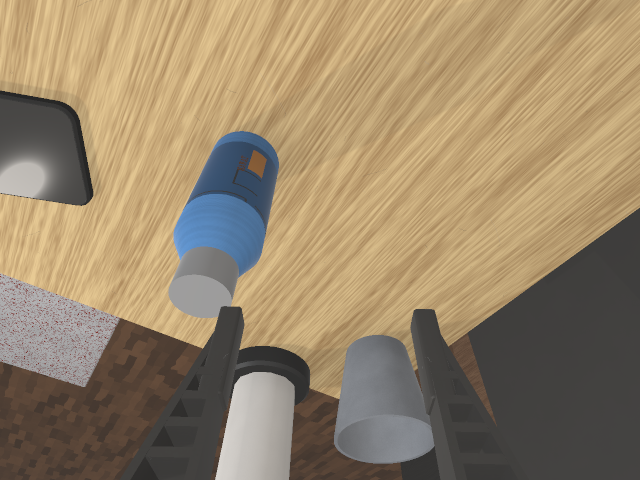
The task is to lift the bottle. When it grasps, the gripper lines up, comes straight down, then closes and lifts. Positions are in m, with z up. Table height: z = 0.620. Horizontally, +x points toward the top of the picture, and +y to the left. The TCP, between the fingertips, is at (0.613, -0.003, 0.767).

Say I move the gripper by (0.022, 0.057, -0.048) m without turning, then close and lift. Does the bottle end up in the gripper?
No

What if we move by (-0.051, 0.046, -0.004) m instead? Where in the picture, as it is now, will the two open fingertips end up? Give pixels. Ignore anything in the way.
(160, 379) and (296, 381)

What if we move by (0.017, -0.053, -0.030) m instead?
(378, 233) and (536, 234)

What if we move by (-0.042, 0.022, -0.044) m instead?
(225, 302) and (346, 304)

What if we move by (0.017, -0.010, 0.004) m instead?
(264, 293) and (449, 295)

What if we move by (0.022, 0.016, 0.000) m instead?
(190, 271) and (374, 273)

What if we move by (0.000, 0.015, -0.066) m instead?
(235, 215) and (361, 216)

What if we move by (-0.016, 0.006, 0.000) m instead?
(232, 341) and (391, 344)

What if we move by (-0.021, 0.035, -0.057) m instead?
(199, 257) and (322, 259)
